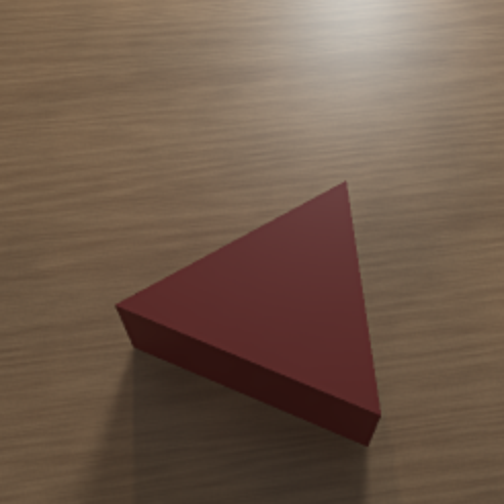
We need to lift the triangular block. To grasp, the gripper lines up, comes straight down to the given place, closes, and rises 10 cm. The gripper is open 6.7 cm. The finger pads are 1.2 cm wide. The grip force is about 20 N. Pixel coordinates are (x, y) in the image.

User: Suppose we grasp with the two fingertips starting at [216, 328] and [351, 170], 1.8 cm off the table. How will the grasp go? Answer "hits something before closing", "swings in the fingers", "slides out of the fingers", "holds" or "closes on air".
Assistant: hits something before closing
